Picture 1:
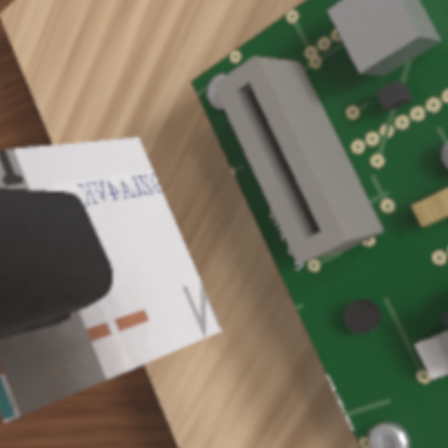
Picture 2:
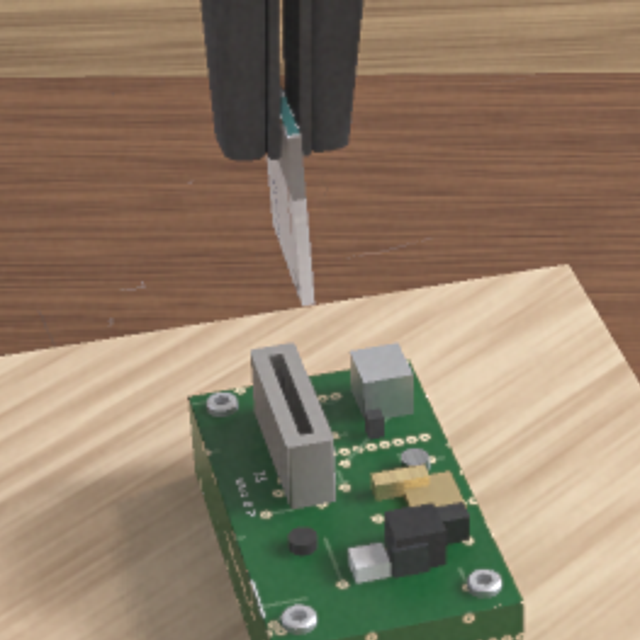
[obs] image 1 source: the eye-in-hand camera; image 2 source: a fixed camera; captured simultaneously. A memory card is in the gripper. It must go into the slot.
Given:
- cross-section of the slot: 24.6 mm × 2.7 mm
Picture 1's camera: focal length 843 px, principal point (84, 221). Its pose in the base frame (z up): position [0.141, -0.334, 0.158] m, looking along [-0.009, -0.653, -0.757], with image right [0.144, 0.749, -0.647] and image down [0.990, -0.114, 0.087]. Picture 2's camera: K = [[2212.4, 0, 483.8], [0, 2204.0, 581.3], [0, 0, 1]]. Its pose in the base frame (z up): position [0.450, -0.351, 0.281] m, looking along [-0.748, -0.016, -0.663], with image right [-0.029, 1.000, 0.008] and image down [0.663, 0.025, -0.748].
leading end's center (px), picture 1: (173, 235)
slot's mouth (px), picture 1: (276, 159)
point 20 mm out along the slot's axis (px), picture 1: (203, 164)
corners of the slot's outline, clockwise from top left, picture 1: (235, 91), (249, 81), (321, 231), (305, 239)
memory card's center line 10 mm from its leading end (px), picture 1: (119, 248)
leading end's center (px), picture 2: (293, 263)
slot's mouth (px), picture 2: (290, 393)
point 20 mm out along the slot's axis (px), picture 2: (284, 300)
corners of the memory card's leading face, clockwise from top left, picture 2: (273, 224), (285, 222), (314, 304), (301, 307)
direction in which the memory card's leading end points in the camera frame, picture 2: [0.01, 0.72, 0.69]
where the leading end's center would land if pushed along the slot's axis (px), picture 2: (302, 422)
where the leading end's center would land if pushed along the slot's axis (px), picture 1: (303, 212)
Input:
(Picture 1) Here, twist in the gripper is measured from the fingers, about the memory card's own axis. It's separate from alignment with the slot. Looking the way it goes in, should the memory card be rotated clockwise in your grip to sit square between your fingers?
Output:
No
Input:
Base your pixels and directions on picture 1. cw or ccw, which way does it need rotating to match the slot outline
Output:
ccw
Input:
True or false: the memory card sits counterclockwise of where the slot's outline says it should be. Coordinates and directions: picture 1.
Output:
False.
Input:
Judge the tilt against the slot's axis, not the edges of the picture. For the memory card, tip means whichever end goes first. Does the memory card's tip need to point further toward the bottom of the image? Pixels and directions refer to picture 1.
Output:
Yes
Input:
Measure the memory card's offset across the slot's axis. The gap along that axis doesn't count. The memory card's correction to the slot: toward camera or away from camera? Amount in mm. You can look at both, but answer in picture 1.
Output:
Away from camera, 3 mm.
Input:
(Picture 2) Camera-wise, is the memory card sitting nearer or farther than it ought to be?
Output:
nearer
